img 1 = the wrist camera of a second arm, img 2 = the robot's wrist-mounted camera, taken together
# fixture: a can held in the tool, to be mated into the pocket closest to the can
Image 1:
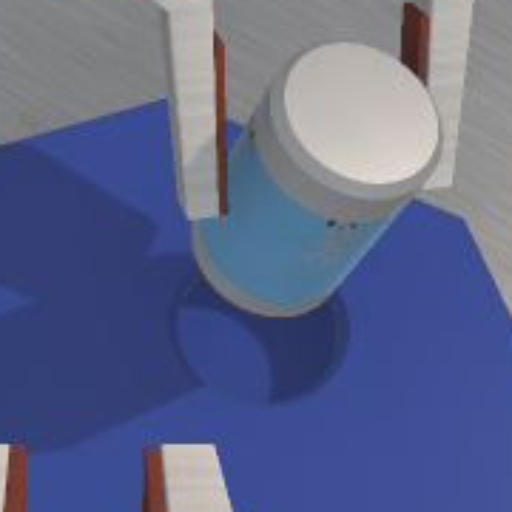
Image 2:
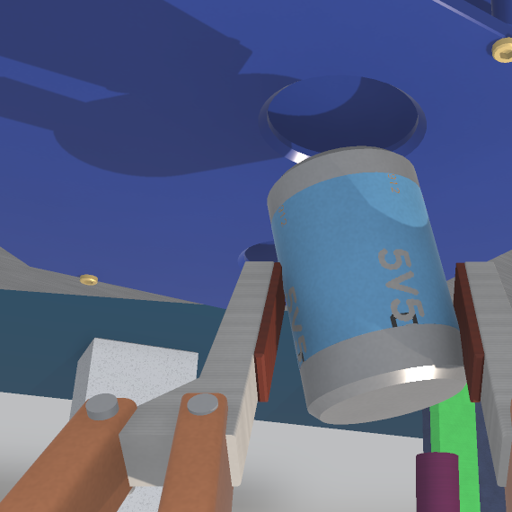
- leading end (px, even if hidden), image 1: (264, 250)
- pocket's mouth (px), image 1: (259, 324)
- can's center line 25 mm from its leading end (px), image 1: (308, 187)
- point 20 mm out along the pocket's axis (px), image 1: (271, 283)
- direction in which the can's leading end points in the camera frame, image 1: [-0.23, 0.33, 0.92]
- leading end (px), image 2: (340, 183)
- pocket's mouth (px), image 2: (342, 128)
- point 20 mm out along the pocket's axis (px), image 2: (341, 201)
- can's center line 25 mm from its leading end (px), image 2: (364, 286)
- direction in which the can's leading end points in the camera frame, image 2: [-0.22, -0.91, 0.35]
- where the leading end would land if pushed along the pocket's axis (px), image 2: (341, 108)
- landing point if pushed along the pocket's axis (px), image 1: (252, 293)
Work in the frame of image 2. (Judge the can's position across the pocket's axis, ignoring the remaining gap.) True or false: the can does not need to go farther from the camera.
False
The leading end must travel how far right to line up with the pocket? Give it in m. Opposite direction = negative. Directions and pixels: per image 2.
0.000
